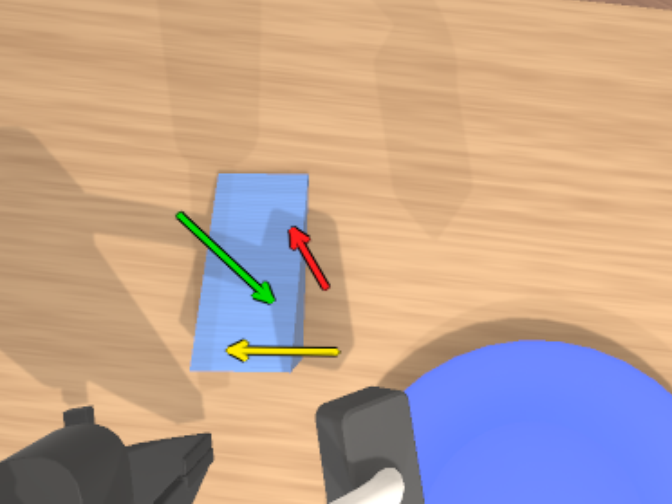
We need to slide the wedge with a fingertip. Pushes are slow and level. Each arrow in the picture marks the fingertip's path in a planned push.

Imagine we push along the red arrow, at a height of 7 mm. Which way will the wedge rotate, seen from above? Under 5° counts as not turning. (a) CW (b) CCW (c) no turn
b
